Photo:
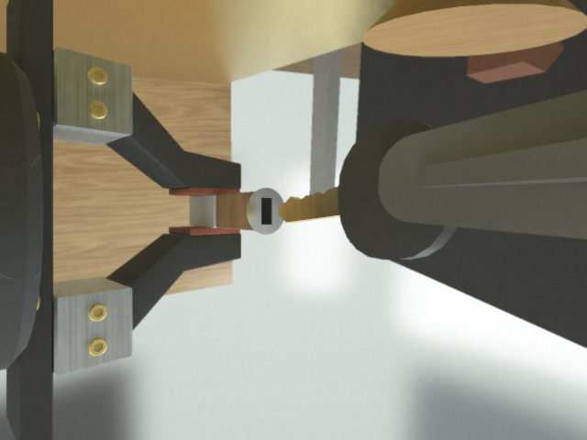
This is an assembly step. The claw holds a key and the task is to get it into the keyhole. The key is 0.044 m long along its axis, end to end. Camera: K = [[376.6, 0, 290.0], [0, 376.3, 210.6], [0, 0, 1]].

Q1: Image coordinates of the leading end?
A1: [282, 211]
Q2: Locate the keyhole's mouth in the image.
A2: [266, 211]
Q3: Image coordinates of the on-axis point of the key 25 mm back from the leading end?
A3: [360, 197]
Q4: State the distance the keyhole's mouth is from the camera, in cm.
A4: 9.7 cm
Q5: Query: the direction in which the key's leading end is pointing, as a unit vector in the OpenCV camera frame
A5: [-0.61, 0.11, 0.79]
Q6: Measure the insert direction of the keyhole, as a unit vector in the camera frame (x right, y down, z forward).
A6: [-0.62, 0.00, 0.79]
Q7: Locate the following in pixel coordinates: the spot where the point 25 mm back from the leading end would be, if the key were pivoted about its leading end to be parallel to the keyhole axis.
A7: [361, 211]
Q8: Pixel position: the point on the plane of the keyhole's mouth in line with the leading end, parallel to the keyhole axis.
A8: [266, 211]
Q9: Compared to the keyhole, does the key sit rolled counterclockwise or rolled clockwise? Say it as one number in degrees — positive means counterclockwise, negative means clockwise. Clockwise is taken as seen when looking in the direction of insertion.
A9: -4
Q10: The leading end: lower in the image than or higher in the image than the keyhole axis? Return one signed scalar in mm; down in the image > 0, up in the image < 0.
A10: 0
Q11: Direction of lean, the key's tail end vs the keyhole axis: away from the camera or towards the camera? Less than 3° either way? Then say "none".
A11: none
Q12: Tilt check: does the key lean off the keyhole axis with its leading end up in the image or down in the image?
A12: down
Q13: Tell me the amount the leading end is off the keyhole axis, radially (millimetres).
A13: 0 mm
